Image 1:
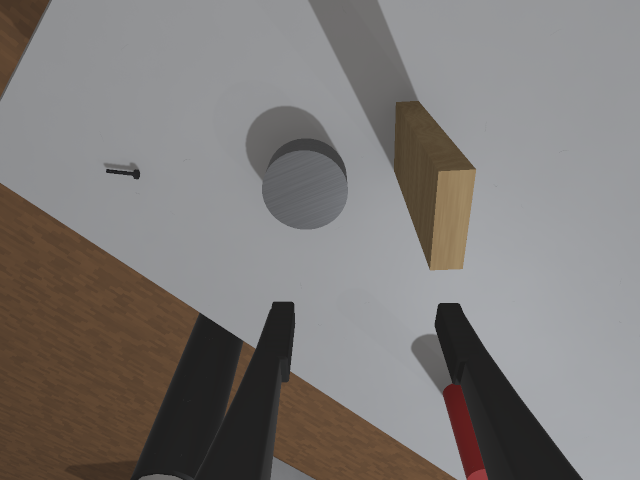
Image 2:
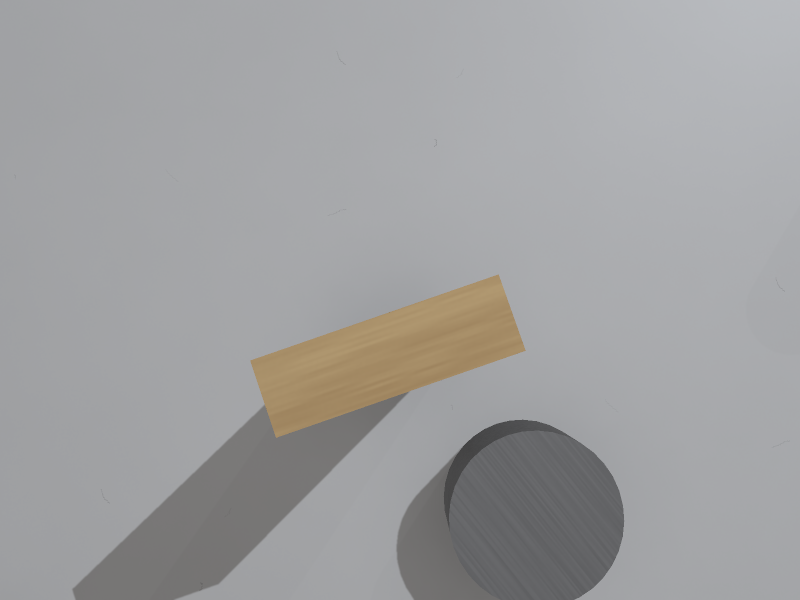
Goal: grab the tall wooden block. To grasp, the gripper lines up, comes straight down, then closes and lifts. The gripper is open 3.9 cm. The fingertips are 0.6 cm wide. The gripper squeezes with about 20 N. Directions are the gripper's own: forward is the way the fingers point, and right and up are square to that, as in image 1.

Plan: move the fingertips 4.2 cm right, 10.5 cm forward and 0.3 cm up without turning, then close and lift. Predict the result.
It's held firmly, and lifts cleanly.
